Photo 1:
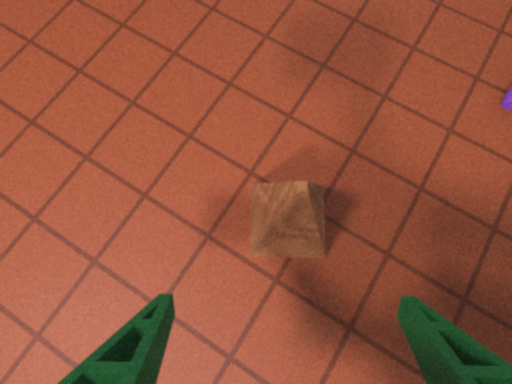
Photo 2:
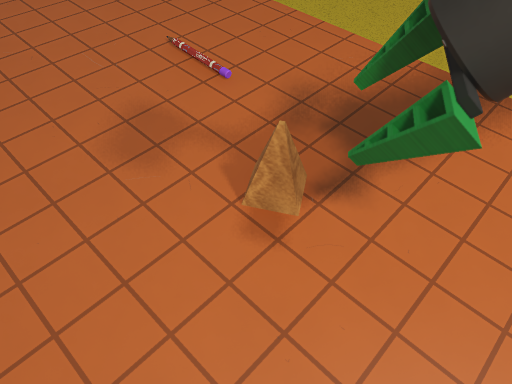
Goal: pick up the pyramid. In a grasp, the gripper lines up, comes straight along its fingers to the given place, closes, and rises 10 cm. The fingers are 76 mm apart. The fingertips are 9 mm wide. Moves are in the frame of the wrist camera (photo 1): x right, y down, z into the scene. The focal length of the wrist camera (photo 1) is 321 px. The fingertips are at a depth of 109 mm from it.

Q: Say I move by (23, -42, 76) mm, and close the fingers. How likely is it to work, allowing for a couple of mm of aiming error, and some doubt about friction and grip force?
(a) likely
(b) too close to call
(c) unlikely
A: b

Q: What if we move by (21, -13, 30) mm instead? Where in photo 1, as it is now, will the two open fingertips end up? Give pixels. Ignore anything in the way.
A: (241, 249) and (417, 250)

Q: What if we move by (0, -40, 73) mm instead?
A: (207, 189) and (341, 190)

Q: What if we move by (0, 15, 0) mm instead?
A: (174, 347) and (398, 349)

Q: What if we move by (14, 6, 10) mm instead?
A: (219, 310) and (424, 312)

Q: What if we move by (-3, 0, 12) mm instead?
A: (174, 293) and (377, 295)

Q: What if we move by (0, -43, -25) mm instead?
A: (149, 171) and (441, 173)
